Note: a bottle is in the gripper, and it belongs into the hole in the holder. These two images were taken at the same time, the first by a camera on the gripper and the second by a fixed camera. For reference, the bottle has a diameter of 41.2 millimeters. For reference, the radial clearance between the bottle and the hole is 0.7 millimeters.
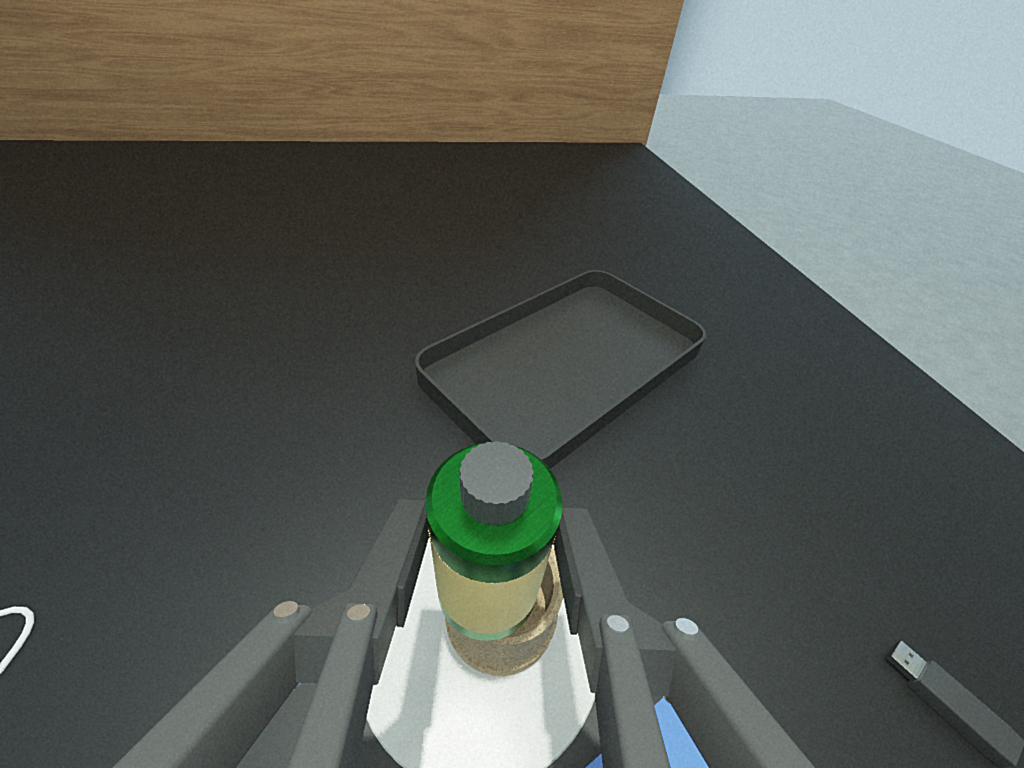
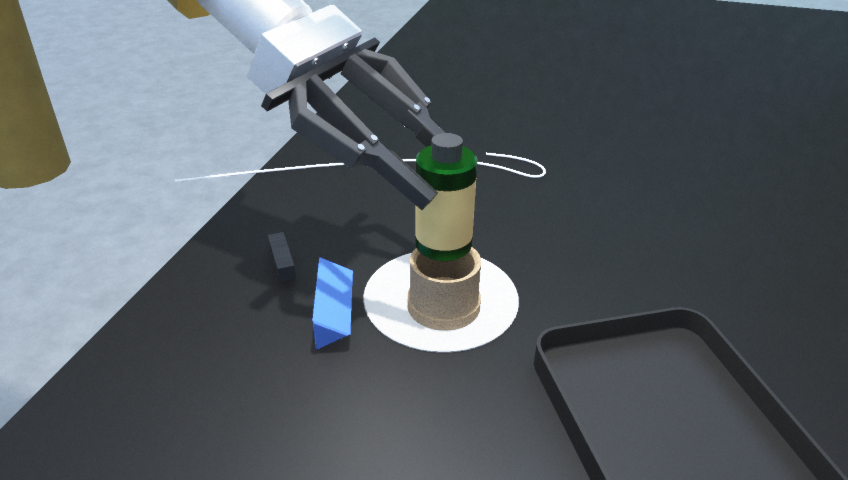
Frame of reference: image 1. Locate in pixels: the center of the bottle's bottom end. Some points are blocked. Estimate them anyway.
(487, 586)

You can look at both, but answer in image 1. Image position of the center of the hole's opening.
(505, 578)

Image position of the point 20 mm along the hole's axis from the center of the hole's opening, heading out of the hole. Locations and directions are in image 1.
(508, 558)

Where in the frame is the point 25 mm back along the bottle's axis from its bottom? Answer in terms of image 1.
(489, 561)

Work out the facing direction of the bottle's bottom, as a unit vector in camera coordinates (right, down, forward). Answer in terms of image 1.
[-0.07, 0.70, 0.71]

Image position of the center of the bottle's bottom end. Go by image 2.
(443, 246)

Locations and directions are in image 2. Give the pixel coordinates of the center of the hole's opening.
(445, 260)

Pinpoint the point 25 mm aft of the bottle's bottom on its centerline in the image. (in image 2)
(444, 217)

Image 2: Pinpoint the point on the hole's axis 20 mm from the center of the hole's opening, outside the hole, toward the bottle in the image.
(446, 237)

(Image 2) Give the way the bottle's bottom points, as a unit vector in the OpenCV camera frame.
[-0.01, 0.81, 0.58]

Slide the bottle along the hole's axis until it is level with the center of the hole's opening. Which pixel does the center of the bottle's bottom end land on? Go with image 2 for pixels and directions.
(443, 251)

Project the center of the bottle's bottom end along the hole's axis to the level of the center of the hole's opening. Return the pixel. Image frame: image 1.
(487, 591)

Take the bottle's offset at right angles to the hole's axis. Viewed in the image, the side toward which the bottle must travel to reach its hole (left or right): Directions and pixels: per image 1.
Right

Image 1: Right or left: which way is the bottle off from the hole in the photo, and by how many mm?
Left, 7.3 mm

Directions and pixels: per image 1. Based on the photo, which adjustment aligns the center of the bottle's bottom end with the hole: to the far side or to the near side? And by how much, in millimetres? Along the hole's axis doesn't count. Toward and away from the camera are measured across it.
6.6 mm to the far side

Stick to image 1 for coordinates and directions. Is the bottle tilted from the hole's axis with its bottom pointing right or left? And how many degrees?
0°
